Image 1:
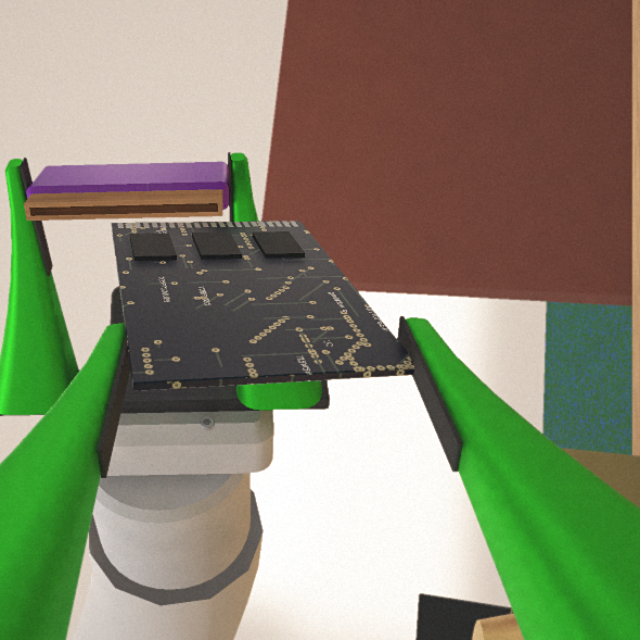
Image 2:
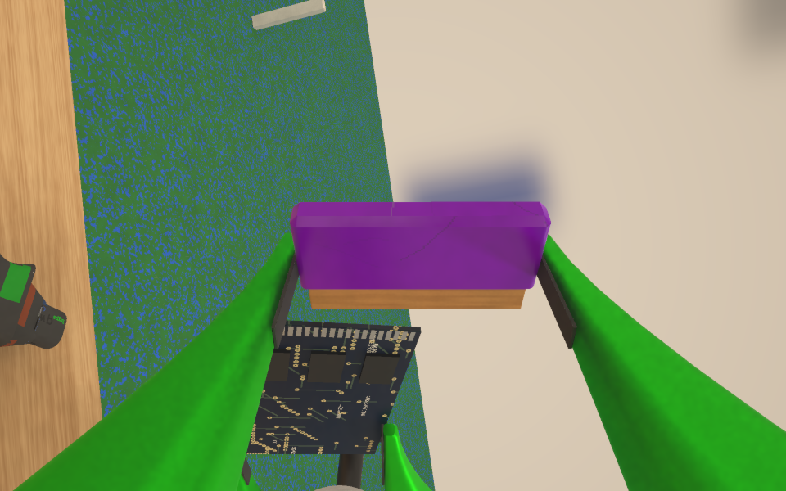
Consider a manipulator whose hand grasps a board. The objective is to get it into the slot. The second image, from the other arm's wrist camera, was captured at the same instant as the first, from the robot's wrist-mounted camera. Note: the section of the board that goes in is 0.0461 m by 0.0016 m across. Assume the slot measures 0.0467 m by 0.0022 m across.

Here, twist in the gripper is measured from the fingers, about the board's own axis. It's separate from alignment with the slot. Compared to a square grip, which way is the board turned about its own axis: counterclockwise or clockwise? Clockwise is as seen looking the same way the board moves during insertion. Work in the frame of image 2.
Clockwise

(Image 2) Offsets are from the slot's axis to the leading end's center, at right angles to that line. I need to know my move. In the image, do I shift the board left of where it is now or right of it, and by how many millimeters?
Right of it, 21 mm

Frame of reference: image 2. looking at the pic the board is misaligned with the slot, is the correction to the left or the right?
to the right

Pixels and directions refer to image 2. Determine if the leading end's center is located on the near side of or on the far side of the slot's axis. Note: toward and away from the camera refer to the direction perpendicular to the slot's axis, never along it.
Near side

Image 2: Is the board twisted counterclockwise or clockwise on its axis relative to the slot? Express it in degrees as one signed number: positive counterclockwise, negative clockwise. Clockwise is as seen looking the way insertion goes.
-5

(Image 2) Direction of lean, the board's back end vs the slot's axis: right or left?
Left

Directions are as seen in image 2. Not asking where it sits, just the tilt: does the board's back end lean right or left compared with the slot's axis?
Left

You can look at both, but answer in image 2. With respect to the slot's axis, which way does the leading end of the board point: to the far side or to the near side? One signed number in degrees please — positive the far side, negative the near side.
-1
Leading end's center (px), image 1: (207, 224)
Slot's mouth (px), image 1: (123, 209)
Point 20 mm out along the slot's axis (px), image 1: (112, 240)
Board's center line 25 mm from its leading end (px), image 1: (227, 266)
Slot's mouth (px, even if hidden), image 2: (415, 301)
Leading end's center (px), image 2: (329, 324)
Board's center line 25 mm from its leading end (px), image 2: (318, 380)
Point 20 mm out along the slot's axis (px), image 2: (413, 351)
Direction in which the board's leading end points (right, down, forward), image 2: [0.19, -0.71, -0.67]
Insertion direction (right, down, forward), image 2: [0.00, -0.73, -0.68]
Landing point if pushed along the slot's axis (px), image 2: (326, 308)
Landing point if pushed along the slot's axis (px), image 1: (208, 216)
